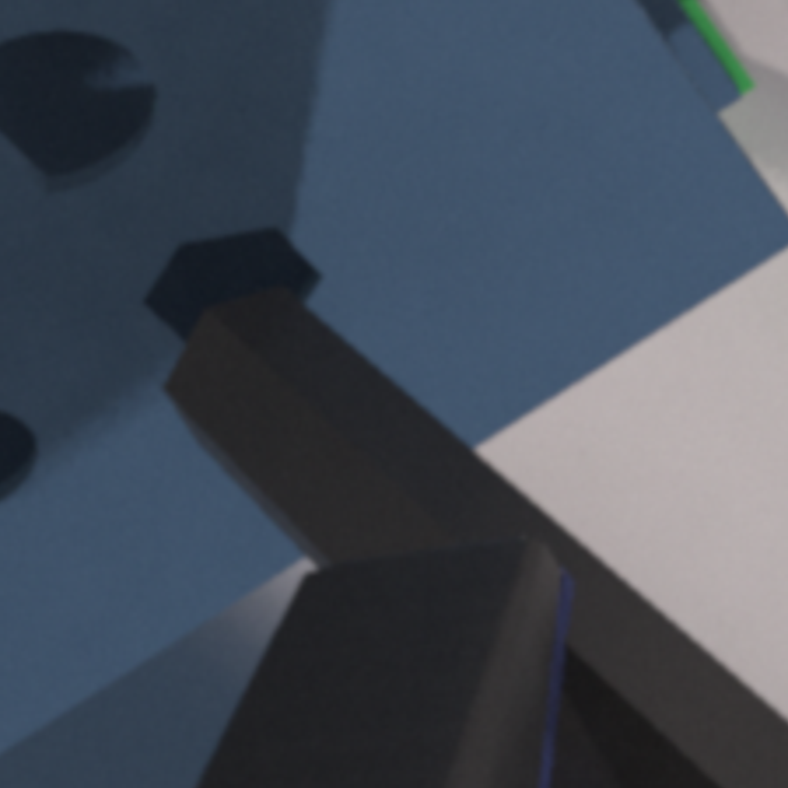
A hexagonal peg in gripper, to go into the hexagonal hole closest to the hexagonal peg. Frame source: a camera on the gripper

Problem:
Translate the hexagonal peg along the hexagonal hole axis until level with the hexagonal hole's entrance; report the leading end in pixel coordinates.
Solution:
x=234, y=291
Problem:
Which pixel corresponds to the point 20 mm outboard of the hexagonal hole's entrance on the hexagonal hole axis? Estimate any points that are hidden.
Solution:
x=248, y=534
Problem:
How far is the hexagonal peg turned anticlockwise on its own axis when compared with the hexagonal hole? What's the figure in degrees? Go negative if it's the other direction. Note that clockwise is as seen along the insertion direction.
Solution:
-10
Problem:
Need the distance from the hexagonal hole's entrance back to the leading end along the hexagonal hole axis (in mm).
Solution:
6.5 mm
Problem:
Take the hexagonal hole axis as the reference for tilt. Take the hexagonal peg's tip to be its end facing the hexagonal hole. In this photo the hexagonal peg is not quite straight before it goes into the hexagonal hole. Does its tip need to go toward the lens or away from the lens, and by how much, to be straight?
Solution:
Toward the lens, 14°
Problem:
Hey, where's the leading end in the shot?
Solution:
x=240, y=362
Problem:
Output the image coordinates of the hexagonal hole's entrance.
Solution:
x=231, y=294
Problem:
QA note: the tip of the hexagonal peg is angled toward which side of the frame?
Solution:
Left
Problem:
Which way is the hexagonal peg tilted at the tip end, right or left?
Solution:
Left
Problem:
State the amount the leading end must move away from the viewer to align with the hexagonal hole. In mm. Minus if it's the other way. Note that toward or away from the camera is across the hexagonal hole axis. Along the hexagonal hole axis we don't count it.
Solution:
0.2
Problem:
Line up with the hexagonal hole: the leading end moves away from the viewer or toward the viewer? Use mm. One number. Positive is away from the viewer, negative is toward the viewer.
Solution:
0.2
